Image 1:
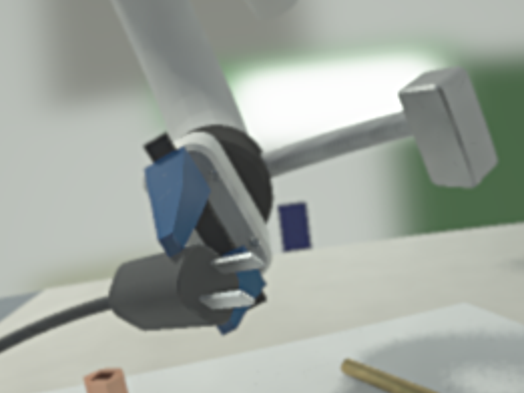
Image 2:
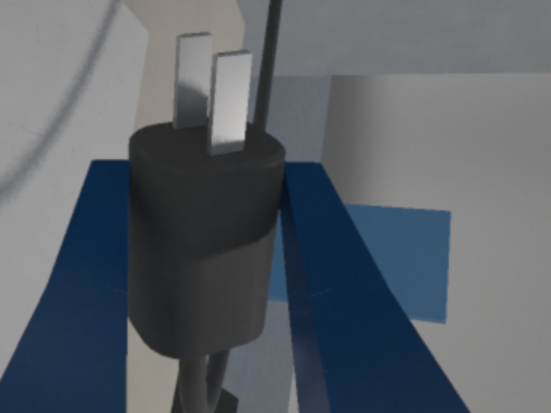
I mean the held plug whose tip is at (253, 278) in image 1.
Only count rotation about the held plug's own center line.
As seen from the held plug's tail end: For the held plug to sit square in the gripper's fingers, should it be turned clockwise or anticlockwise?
Anticlockwise

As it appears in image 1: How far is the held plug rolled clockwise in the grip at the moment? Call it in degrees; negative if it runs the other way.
-23.2

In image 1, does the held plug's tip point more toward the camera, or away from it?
Toward
